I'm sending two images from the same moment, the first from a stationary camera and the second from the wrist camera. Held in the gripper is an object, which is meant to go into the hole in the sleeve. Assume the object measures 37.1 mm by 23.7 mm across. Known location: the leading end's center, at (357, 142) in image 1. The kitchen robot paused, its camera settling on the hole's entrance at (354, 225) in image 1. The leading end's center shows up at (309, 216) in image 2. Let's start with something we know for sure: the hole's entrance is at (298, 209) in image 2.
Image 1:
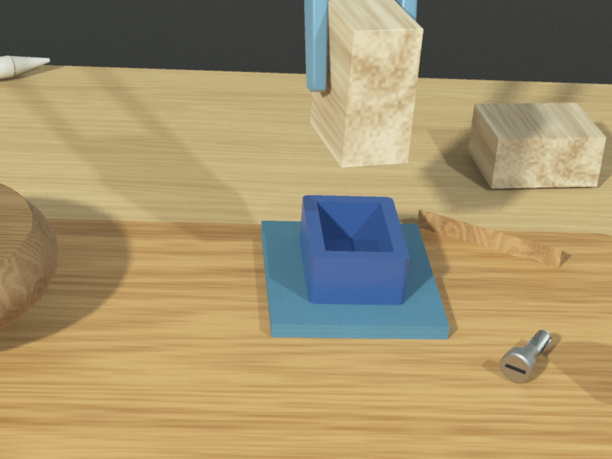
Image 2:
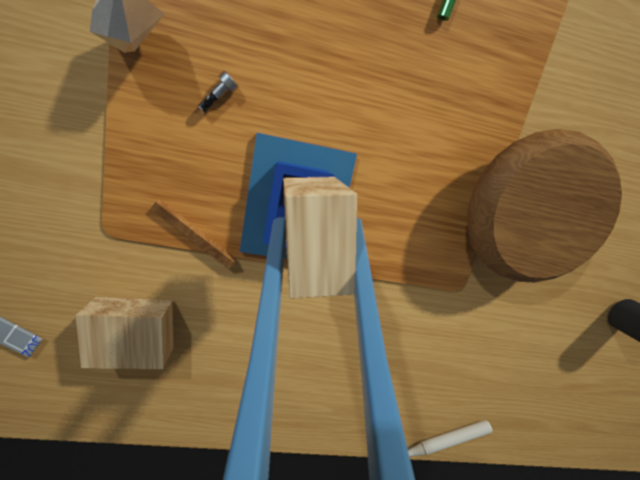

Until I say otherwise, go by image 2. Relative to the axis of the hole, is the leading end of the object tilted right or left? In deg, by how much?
0°
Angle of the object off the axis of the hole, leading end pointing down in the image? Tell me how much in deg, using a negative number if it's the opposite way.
0
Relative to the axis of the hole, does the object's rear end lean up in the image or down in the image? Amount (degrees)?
0°
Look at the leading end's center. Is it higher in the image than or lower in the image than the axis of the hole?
Higher
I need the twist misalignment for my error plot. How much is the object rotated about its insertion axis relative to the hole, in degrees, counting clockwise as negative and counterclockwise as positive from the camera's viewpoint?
12°
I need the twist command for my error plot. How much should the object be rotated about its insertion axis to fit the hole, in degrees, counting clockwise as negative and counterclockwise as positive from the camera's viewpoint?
-12°
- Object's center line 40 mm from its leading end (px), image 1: (367, 34)
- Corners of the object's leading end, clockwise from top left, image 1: (310, 122), (372, 119), (407, 163), (341, 168)
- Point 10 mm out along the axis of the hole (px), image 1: (356, 201)
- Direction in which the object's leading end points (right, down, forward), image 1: [-0.07, 0.88, 0.48]
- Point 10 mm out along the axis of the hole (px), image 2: (299, 213)
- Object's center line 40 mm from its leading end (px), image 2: (319, 240)
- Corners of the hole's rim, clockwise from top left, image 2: (283, 173), (325, 181), (312, 243), (272, 237)
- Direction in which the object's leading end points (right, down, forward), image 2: [-0.12, -0.29, 0.95]
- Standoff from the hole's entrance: 36 mm
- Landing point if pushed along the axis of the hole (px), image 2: (304, 202)
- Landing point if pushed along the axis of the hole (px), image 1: (349, 232)
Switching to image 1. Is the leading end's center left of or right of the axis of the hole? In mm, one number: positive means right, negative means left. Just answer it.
-2
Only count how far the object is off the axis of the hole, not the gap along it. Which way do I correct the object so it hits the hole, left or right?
right
